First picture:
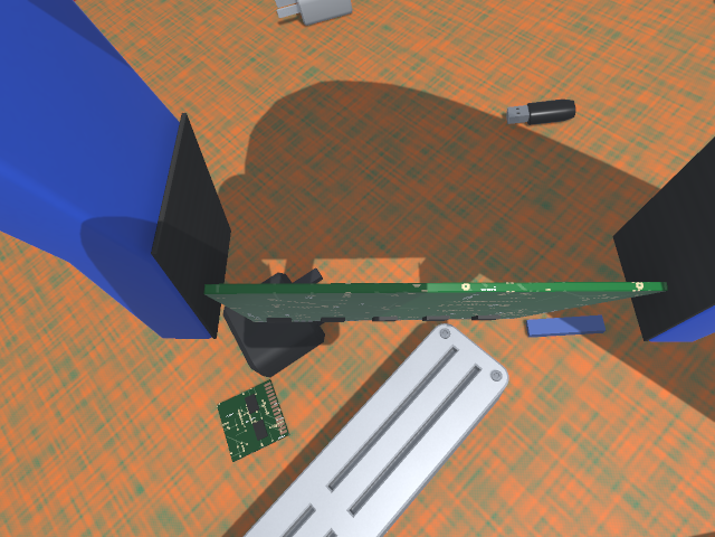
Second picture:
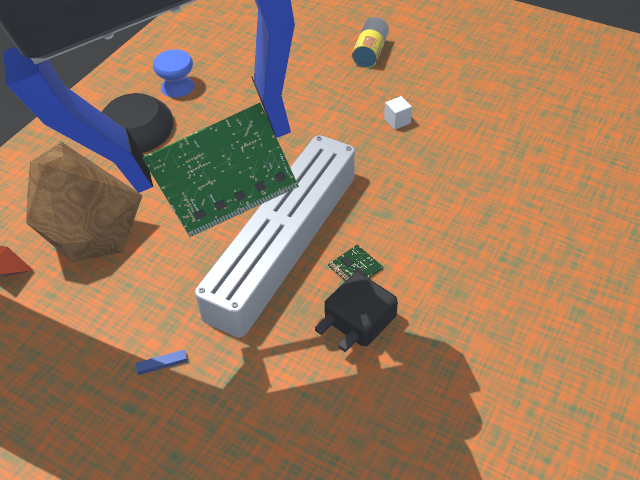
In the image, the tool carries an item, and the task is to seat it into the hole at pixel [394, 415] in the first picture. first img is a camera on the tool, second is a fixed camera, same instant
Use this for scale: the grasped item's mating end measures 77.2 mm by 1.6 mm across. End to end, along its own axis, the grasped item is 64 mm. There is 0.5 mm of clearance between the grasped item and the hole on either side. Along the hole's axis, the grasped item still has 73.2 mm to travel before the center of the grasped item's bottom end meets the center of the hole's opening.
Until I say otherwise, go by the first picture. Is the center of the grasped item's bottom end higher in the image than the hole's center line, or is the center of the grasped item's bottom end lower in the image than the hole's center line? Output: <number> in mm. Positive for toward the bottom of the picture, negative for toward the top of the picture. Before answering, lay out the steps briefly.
Bottom at (386,317), hole at (394,415)
Gap along the axis ≈ 73.2 mm
Pushed straight in, it lands at (405,373)
Its miss has a component of 41.8 px toward the top of the picture
Scale that way ≈ 2.38 px/mm
Offset = 41.8 / 2.38 = 17.6 mm
Answer: -17.6
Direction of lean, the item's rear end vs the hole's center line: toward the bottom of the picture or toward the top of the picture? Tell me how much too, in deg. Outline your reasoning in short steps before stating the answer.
Bottom at (386,317)
50 mm back along its center line: (427,297)
If it were straight, that would be at (358,235)
The difference has a component of 59.2 px toward the bottom of the picture
At about 4.59 px/mm, that's 59.2 / 4.59 = 12.9 mm
Its rear end leans asin(12.9 / 50) = 15° that way, so its bottom points toward the top of the picture
Answer: Down, 15 deg
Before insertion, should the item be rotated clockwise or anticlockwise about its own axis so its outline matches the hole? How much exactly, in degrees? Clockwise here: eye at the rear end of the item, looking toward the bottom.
Anticlockwise, 45 deg
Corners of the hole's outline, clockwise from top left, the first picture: (451,347), (456,351), (333,489), (328,484)
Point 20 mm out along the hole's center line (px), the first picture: (389,407)
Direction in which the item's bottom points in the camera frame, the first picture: [-0.09, 0.18, 0.98]
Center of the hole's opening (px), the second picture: (256,260)
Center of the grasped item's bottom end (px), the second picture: (244,211)
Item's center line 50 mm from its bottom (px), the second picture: (211,149)
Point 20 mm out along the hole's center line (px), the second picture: (253,243)
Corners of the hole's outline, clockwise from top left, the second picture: (280,224), (283,226), (229,299), (226,297)
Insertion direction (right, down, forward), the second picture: [0.03, 0.64, 0.77]
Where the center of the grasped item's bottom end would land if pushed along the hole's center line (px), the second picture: (254,280)
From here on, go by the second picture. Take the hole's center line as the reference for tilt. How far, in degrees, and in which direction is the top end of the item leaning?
16° to the left
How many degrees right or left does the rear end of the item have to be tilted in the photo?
16° right.
